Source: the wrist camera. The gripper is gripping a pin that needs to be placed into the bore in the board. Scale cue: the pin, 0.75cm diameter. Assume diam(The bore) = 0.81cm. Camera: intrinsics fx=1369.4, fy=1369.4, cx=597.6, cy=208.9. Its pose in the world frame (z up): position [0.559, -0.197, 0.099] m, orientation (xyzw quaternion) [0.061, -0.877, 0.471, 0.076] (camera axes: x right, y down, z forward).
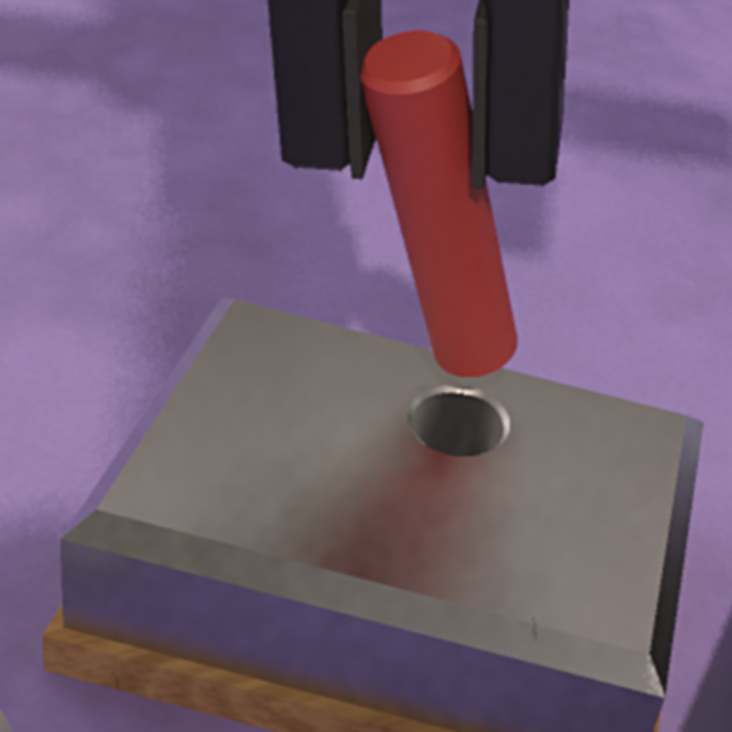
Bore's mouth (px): (458, 420)
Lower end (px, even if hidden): (476, 349)
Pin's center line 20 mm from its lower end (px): (437, 179)
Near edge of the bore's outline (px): (452, 452)
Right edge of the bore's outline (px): (504, 427)
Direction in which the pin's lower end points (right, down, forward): [0.10, 0.73, 0.67]
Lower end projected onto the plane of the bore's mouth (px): (470, 385)
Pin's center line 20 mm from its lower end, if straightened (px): (512, 159)
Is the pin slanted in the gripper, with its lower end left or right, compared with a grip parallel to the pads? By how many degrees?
9 degrees right
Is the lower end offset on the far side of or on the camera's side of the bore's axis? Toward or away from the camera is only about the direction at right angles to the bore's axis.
Far side
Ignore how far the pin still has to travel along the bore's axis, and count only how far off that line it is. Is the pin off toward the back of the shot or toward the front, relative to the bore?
Toward the back
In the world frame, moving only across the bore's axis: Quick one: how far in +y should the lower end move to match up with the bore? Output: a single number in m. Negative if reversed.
+0.0047
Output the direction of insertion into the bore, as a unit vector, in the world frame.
[0.00, 0.00, -1.00]
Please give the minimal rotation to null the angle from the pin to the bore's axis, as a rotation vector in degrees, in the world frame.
[9, -16, 0]
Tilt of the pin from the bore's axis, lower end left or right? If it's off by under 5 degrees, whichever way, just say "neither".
Right
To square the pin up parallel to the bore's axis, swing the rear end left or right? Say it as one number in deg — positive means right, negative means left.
+16
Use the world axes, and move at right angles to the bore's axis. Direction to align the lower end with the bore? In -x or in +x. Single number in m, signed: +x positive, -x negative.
+0.0004
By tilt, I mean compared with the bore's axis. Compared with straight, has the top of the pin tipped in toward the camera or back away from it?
It has tipped 10 degrees in toward the camera.
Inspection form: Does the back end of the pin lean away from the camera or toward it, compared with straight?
The back end leans 10° toward the camera.
